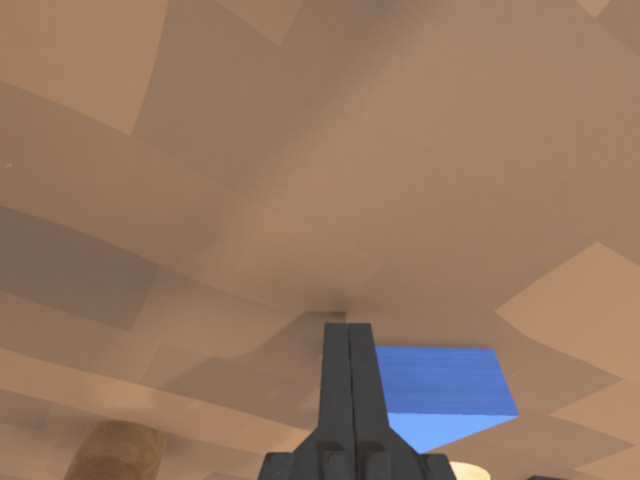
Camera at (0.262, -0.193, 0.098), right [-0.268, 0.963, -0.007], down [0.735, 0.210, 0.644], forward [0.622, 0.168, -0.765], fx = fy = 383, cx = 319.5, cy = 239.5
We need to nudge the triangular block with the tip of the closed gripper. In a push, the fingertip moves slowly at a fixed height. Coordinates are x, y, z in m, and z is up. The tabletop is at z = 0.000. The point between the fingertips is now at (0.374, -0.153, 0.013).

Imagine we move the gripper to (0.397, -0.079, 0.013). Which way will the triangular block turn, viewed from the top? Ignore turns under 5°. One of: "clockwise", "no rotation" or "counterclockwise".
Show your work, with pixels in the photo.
The push goes from (346, 336) to (489, 395).
In the photo, it goes mostly right.
The center of mass is at (411, 398).
The push's line passes above the center of mass.
Pushing right, above the center of mass, turns it clockwise.
Answer: clockwise
